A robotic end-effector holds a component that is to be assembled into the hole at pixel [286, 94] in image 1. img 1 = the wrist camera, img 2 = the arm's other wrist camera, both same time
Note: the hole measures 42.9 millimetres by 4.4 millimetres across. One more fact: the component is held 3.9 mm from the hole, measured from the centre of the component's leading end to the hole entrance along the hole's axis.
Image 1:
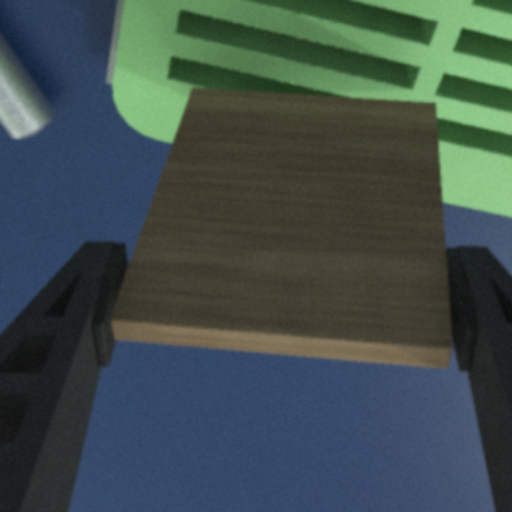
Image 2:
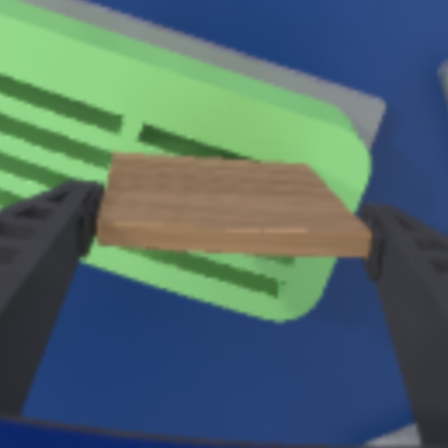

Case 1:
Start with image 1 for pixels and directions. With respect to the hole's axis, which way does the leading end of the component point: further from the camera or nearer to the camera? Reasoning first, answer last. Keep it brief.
If it were straight, the component would be seen about 29° from end-on
It's seen about 34° from end-on
Its rear end leans 34 - 29 = 5° further from the camera, so its leading end points nearer to the camera
Answer: Nearer

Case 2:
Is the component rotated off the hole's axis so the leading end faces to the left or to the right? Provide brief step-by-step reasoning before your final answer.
Leading end at [312, 104]
50 mm back along its center line: [281, 321]
If it were straight, that would be at [320, 297]
The difference has a component of 39.0 px to the left
At about 7.93 px/mm, that's 39.0 / 7.93 = 4.9 mm
Its rear end leans asin(4.9 / 50) = 6° that way, so its leading end points to the right
Answer: Right

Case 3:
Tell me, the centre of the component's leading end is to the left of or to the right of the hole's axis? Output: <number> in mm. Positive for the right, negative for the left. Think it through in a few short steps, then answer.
Leading end at [312, 104], hole at [286, 94]
Gap along the axis ≈ 3.9 mm
Pushed straight in, it lands at [312, 93]
Its miss has a component of 25.4 px to the right
Scale that way ≈ 5.56 px/mm
Offset = 25.4 / 5.56 = 4.6 mm
Answer: 4.6

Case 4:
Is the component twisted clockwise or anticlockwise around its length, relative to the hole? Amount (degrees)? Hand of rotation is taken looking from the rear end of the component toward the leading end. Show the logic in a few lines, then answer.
Across its leading end, its midline runs from [193, 96] to [434, 111]
Matched to the hole, that would run from [194, 72] to [427, 135]
So it's rolled about 14° anticlockwise
Answer: Anticlockwise, 14°
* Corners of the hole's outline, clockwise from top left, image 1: [171, 56], [403, 110], [396, 130], [166, 78]
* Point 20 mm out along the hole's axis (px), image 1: [285, 153]
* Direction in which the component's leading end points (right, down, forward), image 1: [0.11, -0.64, 0.76]
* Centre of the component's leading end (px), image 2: [210, 167]
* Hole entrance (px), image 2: [231, 162]
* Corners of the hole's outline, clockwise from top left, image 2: [143, 123], [324, 181], [318, 199], [137, 141]
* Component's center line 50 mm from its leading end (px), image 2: [234, 234]
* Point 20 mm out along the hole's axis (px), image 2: [231, 191]
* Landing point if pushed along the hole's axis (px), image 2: [211, 161]

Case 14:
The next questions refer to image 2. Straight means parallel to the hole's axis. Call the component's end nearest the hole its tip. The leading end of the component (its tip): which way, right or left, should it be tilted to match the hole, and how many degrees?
Right, 6°

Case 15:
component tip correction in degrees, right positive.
6
